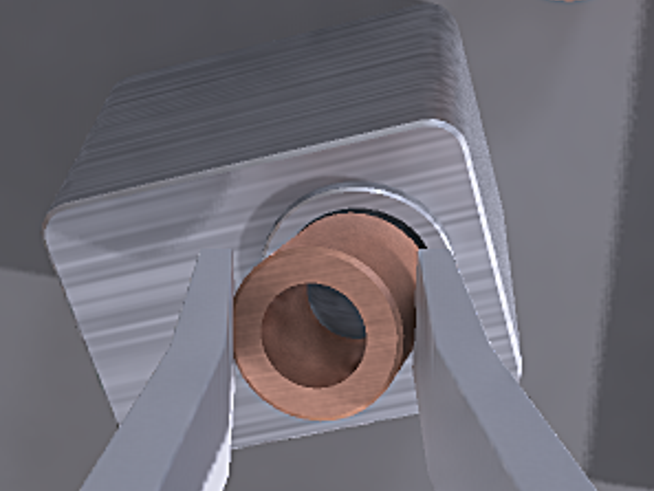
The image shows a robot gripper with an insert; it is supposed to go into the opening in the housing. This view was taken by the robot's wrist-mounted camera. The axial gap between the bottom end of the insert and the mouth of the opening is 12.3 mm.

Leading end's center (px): (354,292)
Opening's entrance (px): (357,276)
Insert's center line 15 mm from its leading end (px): (327,320)
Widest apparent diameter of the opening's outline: 152 px
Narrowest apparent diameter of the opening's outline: 133 px
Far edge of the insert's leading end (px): (344,368)
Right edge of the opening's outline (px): (434,282)
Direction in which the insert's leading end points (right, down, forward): [0.26, -0.20, 0.95]
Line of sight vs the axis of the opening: 28°
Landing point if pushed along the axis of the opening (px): (357,249)

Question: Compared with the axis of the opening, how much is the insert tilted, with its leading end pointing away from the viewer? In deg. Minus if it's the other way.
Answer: 15

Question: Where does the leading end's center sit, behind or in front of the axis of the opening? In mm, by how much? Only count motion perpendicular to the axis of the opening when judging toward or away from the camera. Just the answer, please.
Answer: 4.4 mm in front

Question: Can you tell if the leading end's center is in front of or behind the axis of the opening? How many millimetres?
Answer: 4.4 mm in front

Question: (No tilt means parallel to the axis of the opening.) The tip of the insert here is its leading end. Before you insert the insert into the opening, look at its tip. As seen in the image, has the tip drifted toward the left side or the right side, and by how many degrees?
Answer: The right side, 11 degrees

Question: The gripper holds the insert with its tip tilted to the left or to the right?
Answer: The tip is tilted to the right.
